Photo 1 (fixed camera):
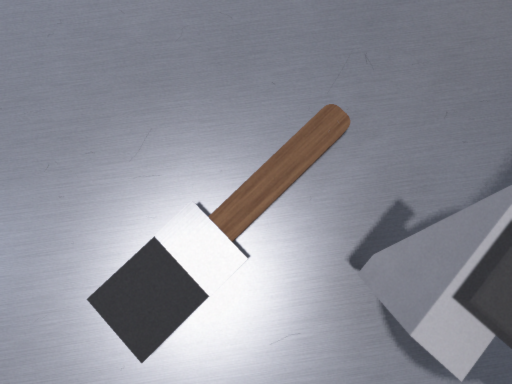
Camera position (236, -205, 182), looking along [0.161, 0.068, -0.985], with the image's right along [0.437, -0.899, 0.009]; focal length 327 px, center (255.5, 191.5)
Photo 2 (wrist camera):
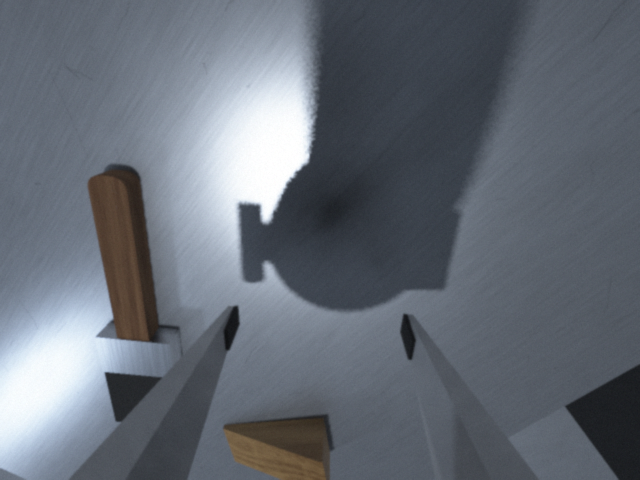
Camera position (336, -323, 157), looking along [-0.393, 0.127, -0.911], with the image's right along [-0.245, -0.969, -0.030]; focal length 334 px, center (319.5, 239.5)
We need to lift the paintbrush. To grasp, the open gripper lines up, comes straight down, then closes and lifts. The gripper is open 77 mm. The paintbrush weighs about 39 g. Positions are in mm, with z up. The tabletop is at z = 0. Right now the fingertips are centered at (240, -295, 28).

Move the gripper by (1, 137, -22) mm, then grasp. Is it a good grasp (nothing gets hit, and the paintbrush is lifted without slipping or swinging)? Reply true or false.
false
